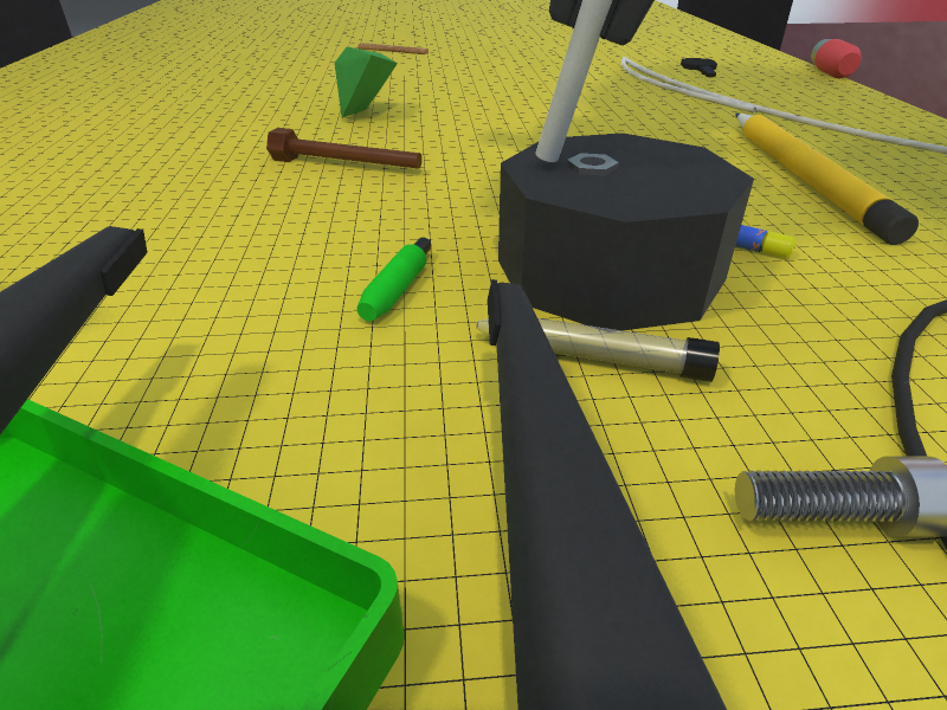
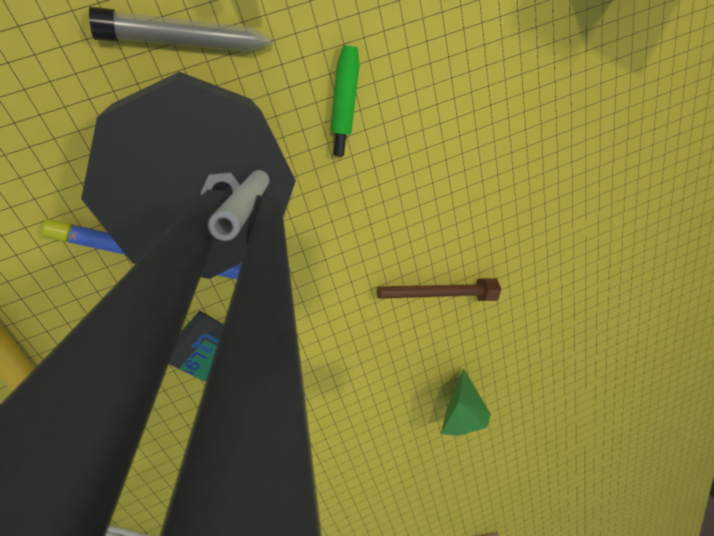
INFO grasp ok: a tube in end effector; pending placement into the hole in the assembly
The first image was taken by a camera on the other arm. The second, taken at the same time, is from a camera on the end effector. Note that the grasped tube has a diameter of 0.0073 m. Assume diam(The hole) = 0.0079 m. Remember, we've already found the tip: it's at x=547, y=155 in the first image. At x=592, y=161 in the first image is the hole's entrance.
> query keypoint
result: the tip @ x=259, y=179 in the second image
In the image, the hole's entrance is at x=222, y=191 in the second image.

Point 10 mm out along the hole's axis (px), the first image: x=596, y=128
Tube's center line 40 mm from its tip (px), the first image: x=591, y=17
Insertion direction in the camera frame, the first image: [0.00, 0.80, 0.60]
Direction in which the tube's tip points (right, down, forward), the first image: [-0.21, 0.68, 0.70]
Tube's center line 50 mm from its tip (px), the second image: x=236, y=209
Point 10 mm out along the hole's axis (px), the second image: x=223, y=199
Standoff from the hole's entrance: 2 mm
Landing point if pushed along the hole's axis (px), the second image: x=258, y=178
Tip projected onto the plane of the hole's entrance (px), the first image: x=546, y=162
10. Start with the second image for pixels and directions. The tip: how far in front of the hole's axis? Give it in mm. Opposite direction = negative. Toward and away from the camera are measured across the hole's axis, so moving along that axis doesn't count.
1
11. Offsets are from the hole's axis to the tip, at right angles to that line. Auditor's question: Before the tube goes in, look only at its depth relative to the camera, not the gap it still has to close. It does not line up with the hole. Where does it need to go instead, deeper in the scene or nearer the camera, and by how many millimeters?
Deeper in the scene, 1 mm
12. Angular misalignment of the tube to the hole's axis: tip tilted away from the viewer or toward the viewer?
Away
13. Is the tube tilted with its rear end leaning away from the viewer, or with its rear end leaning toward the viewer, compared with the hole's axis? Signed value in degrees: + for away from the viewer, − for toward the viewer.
-10
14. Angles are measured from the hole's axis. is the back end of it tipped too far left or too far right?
left
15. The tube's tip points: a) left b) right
b
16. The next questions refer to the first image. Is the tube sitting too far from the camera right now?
No
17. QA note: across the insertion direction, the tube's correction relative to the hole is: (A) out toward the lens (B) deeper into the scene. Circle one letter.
B
